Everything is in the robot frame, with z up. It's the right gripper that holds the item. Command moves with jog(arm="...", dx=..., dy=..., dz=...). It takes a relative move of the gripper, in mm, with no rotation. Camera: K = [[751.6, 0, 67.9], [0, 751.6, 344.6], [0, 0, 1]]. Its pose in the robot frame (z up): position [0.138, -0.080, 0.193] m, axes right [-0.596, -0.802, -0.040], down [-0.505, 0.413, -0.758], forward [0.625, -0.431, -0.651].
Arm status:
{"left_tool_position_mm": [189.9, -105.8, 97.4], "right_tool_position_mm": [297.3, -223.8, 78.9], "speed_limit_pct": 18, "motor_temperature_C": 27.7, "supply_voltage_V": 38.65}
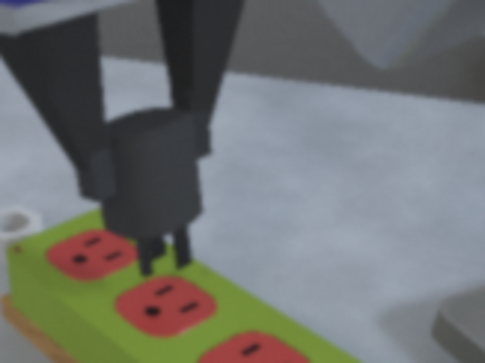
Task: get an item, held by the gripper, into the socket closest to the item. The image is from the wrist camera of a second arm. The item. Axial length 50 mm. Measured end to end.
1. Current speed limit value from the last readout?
18%
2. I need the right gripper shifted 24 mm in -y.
jog(arm="right", dx=0.0, dy=-24.0, dz=0.0)
